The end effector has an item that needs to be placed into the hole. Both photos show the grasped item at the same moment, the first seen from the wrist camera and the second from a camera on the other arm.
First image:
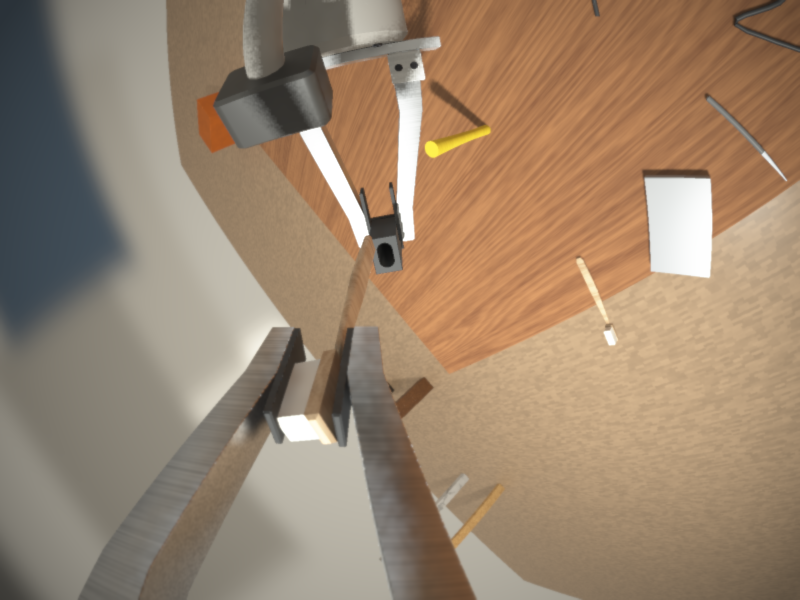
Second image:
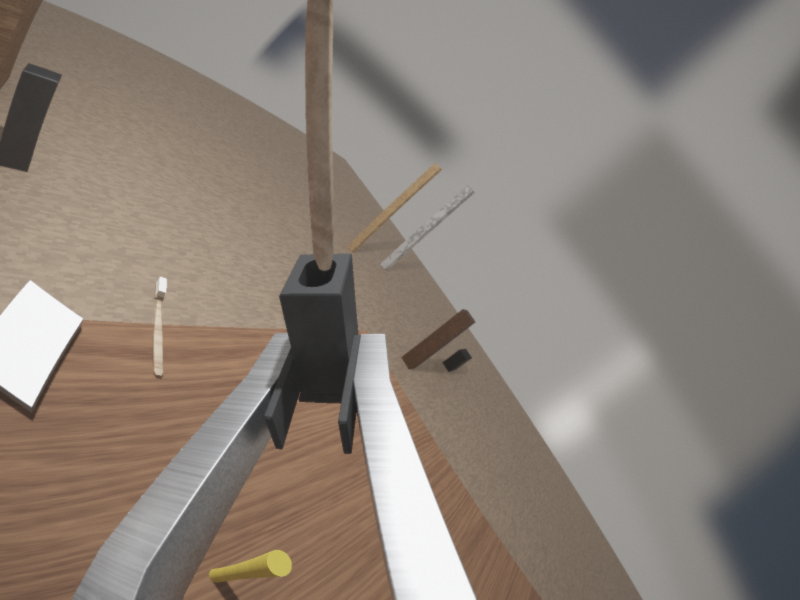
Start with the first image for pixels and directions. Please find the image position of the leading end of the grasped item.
[370, 241]
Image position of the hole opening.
[385, 255]
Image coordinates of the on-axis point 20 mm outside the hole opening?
[385, 270]
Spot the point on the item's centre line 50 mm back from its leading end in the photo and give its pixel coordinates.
[357, 286]
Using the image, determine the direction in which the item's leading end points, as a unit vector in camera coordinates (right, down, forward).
[0.03, -0.50, 0.86]
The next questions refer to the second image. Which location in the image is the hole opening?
[317, 271]
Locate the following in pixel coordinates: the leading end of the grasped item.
[325, 263]
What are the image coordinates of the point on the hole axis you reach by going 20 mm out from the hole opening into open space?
[309, 199]
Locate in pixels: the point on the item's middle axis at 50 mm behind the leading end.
[320, 20]
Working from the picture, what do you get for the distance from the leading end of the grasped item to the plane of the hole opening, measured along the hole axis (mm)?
9 mm
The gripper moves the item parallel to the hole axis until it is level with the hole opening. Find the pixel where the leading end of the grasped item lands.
[330, 299]
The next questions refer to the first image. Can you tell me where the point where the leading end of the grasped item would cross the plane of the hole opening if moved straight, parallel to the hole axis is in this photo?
[371, 235]
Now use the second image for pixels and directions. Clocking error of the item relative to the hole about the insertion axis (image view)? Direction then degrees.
CCW 6 deg
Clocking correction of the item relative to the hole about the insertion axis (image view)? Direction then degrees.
CW 6 deg
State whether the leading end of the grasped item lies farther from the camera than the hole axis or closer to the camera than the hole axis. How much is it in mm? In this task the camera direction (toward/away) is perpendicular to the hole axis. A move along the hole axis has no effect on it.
Closer, 14 mm
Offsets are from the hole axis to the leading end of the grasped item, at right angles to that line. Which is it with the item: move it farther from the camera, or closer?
Move it farther from the camera, 14 mm.
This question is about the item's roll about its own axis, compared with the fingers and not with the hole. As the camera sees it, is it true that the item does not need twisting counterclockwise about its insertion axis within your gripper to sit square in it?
Yes
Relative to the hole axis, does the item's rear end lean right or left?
Right
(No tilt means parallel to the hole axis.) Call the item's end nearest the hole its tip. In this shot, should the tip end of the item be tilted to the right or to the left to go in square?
It should be tilted to the right.
